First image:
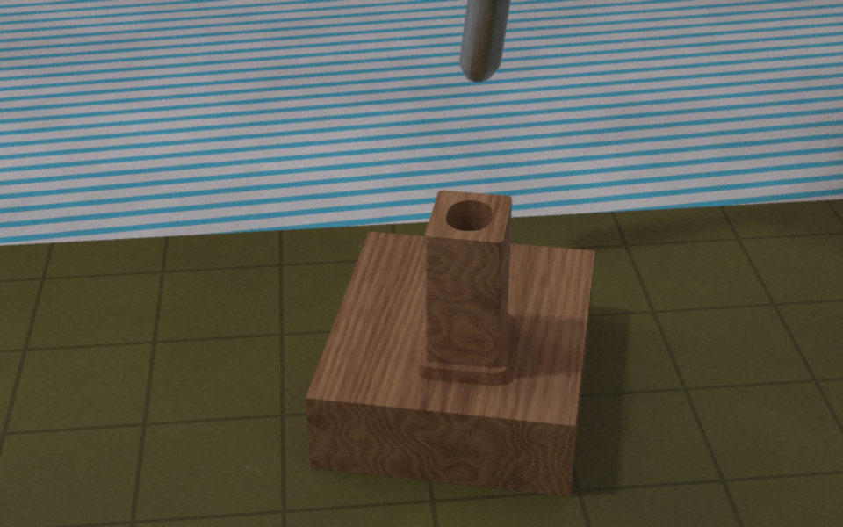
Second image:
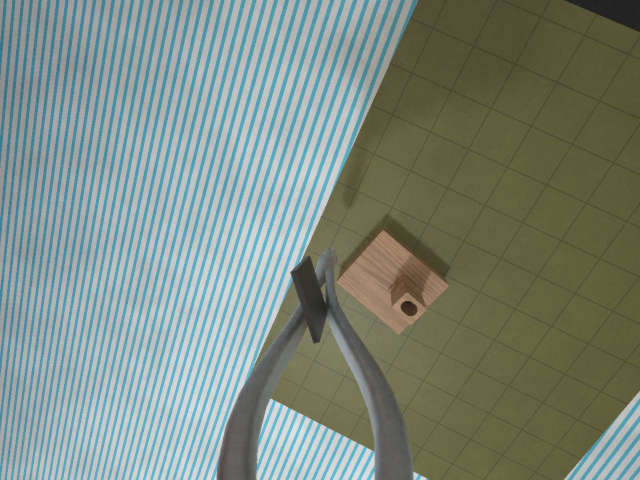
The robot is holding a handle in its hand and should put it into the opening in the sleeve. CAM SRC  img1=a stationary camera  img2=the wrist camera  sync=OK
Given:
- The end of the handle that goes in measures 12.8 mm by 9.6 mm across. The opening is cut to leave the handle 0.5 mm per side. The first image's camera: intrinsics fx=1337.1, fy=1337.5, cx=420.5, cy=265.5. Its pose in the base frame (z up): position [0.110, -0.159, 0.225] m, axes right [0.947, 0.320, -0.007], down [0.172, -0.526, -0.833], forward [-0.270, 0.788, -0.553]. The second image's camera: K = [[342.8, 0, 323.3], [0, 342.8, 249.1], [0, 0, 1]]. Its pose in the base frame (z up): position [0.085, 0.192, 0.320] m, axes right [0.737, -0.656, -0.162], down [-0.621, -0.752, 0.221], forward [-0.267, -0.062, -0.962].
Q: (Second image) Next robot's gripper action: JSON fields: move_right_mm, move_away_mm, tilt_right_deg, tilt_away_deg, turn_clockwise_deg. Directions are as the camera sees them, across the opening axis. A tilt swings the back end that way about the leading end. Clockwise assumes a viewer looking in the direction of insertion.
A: {"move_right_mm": 64.1, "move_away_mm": 36.1, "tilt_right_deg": -3, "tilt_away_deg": 5, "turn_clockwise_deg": -32}

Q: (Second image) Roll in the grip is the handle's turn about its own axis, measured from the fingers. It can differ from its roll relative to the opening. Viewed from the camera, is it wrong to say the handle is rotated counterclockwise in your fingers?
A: No

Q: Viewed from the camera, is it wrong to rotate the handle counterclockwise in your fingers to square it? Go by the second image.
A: Yes

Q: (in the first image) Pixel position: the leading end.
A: (478, 76)

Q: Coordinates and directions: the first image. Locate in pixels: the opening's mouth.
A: (469, 215)

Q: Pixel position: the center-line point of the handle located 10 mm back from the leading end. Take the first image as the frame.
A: (482, 43)

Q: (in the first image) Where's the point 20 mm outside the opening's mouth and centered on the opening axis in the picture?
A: (470, 139)

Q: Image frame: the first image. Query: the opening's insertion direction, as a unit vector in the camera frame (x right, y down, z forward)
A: [0.01, 0.83, 0.55]

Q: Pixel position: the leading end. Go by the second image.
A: (331, 255)

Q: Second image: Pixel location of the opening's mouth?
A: (409, 308)

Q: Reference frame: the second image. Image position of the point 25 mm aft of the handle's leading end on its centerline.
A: (328, 260)

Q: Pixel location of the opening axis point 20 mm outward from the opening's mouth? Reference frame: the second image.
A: (411, 319)

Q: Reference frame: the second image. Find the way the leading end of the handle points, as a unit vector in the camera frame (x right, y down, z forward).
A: [0.10, -0.13, 0.99]

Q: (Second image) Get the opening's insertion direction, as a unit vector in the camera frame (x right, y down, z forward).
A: [0.16, -0.22, 0.96]

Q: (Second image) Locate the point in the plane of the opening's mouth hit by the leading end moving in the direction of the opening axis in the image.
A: (331, 255)

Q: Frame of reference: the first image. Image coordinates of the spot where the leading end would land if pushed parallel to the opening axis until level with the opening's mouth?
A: (478, 78)

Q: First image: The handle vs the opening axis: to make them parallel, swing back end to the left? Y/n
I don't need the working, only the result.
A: yes
